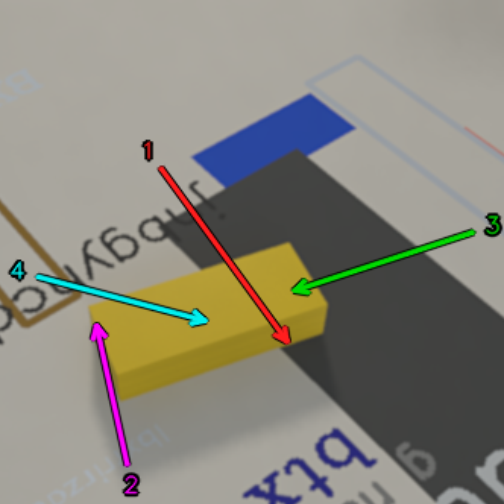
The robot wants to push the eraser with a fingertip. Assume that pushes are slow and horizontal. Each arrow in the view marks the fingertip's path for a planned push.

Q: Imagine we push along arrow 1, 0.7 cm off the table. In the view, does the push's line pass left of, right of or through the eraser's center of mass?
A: Right of it

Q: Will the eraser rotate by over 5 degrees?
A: Yes
